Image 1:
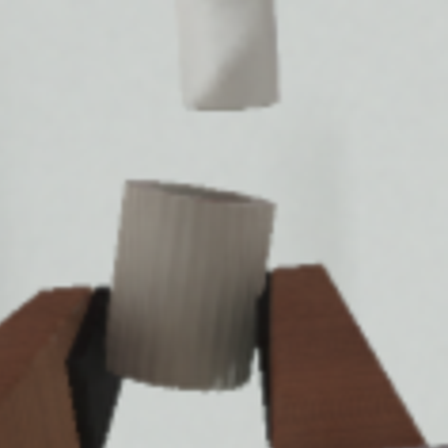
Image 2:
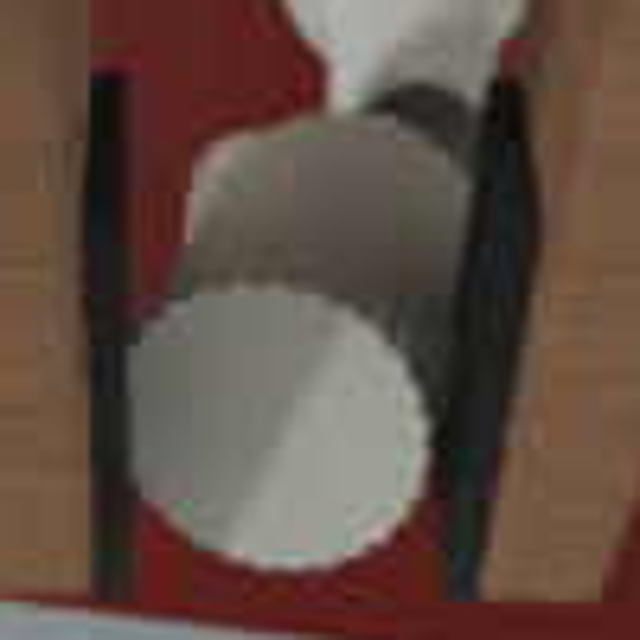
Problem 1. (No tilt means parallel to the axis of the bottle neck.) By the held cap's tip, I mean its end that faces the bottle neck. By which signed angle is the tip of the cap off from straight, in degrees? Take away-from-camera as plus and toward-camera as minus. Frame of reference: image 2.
+8°
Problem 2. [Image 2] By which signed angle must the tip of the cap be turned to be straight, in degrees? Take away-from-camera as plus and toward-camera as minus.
-8°
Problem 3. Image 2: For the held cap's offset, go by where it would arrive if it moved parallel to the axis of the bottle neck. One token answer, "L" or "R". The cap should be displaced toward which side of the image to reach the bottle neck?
R
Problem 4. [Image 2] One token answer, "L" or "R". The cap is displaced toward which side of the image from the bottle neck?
L
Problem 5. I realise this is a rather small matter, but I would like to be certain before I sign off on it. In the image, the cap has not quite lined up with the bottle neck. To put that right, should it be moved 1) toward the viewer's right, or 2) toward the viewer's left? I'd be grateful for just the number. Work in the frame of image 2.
1
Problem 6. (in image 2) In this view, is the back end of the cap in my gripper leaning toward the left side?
Yes
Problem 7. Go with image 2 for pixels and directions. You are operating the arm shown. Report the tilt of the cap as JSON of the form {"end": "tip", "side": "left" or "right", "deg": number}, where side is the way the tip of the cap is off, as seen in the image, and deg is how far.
{"end": "tip", "side": "right", "deg": 11}
